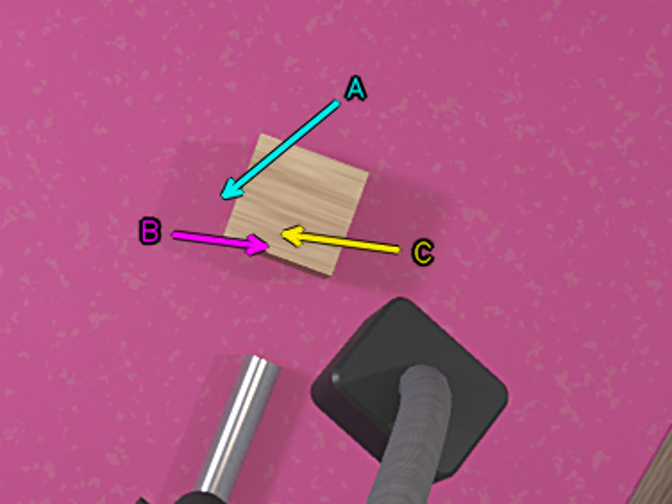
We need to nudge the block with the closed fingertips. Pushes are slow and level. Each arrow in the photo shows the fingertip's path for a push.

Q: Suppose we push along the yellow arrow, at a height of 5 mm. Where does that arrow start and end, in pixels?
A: From (397, 249) to (285, 234)

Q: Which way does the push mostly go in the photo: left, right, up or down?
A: left

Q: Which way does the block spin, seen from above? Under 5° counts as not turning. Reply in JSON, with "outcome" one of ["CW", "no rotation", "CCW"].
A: {"outcome": "CW"}
